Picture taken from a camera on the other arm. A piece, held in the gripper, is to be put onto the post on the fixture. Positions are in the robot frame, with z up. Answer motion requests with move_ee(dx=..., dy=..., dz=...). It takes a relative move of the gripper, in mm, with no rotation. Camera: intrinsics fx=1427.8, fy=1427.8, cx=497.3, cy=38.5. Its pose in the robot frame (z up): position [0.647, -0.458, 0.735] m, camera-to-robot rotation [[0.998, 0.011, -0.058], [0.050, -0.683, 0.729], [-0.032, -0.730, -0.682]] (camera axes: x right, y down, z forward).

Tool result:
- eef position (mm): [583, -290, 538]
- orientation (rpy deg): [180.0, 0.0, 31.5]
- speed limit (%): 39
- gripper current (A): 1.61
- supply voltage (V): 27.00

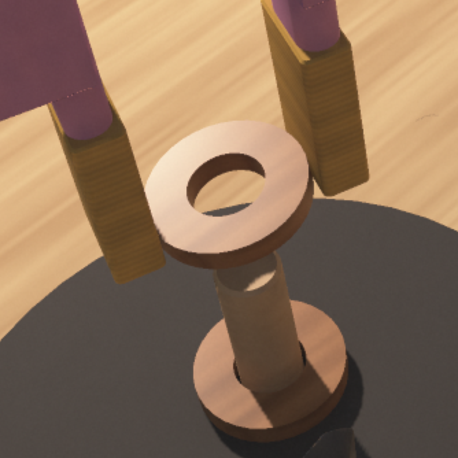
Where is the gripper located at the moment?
[583, -290, 538]

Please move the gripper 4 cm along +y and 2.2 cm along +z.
move_ee(dx=0, dy=40, dz=22)

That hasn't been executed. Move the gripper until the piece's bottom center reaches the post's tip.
move_ee(dx=2, dy=-7, dz=-10)
